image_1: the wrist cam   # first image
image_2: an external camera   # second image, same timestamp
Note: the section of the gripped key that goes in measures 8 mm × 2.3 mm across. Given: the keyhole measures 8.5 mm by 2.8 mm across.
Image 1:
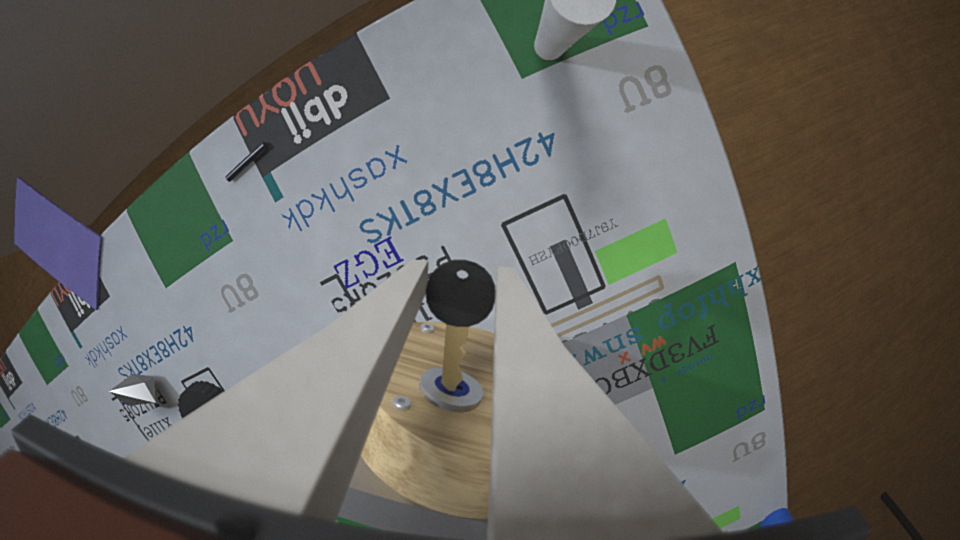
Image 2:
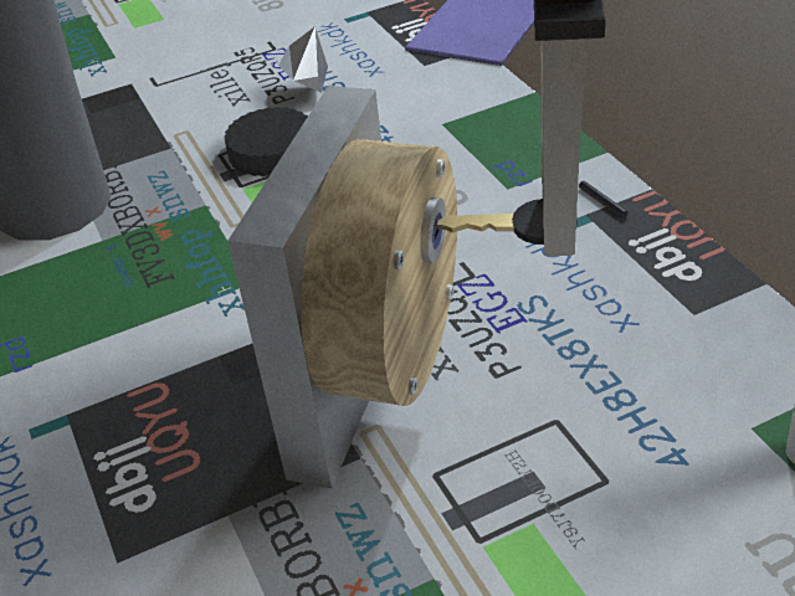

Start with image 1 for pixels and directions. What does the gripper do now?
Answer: Tilt the gripped key's tail end 10° right and 3° to the far side, pivoting on its leading end. Move the gripped key 3.0 mm to the far side. Then slide it straight in.
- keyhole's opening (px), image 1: (452, 385)
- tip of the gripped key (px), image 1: (451, 388)
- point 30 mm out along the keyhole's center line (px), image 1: (473, 318)
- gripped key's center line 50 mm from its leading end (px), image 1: (463, 265)
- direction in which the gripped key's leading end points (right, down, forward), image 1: [-0.10, 0.93, 0.35]
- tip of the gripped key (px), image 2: (438, 224)
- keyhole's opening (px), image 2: (437, 231)
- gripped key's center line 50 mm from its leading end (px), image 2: (573, 220)
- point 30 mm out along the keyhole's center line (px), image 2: (515, 240)
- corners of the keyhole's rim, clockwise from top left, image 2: (440, 221), (440, 227), (434, 240), (434, 235)
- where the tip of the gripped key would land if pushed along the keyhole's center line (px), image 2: (436, 224)
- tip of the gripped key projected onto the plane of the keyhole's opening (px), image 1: (451, 389)

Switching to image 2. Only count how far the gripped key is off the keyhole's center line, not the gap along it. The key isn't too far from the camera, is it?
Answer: No, it isn't.

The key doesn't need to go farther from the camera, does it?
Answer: Yes, it does.
